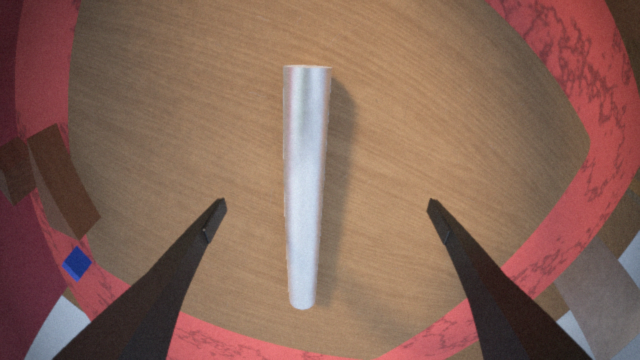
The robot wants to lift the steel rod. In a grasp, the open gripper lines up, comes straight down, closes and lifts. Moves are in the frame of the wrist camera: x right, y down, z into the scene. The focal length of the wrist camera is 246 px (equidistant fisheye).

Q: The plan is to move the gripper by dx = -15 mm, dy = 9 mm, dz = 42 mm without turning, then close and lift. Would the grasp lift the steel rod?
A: Yes
